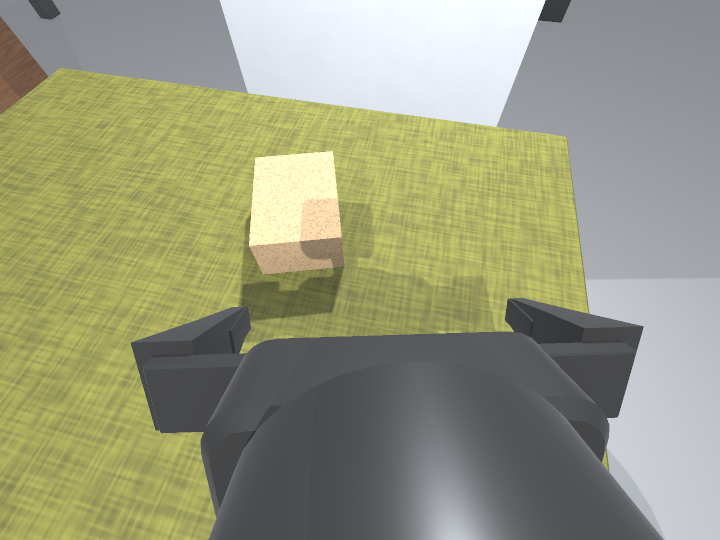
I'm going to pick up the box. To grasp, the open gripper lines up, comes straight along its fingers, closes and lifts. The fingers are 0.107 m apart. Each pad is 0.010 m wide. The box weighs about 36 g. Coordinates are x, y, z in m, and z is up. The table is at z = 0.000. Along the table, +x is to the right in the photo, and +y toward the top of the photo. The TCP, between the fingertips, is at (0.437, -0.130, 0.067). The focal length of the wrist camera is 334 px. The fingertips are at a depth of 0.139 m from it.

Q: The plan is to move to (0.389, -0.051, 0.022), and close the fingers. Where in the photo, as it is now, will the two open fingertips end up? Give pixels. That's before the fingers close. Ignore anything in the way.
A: (216, 231) and (380, 226)

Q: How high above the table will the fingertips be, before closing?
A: 0.022 m

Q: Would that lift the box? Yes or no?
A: Yes

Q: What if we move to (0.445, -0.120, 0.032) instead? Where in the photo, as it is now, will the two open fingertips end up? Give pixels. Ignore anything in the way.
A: (287, 325) and (492, 318)

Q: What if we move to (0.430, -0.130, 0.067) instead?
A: (231, 317) and (487, 309)

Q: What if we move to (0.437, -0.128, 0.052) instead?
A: (259, 324) and (493, 317)

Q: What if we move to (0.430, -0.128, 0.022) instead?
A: (261, 347) and (461, 340)
